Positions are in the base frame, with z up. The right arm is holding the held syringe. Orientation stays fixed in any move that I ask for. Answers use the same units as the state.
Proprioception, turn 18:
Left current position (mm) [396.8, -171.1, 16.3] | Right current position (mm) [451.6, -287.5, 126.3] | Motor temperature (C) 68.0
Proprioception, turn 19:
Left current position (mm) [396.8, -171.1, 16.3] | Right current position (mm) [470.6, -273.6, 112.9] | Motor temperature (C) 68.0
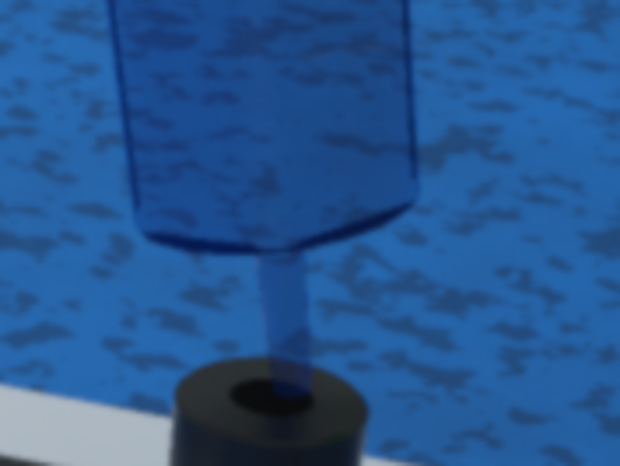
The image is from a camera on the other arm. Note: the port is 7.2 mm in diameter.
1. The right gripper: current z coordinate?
112.9

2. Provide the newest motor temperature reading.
68.0 C

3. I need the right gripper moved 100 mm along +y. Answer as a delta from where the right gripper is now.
[0.0, 100.0, 0.0]
